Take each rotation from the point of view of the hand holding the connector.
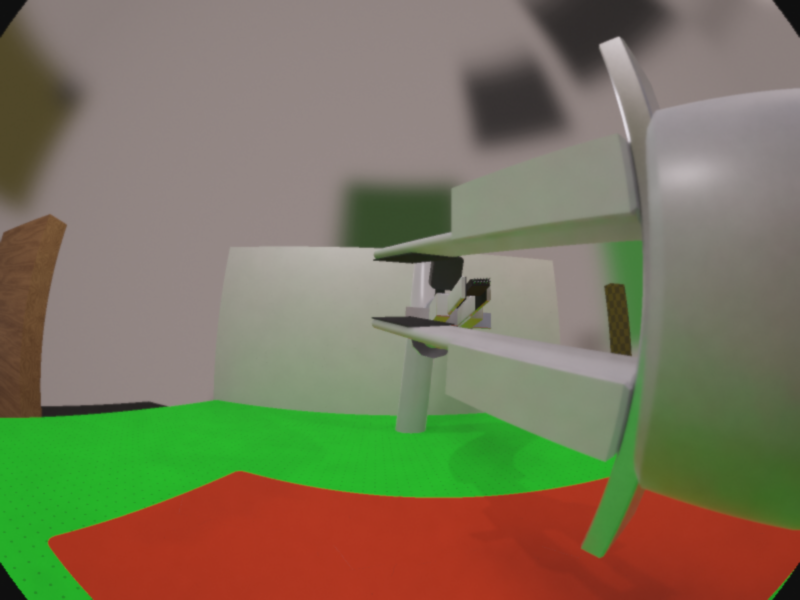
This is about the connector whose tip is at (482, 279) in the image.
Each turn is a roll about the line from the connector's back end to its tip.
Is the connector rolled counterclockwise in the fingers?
No
